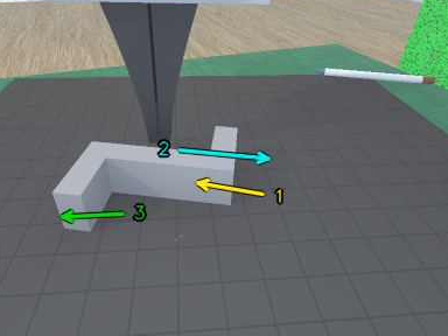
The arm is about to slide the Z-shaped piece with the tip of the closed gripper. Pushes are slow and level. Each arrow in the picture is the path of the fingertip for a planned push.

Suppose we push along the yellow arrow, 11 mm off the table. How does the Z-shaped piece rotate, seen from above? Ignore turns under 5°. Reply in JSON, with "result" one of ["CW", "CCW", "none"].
{"result": "none"}
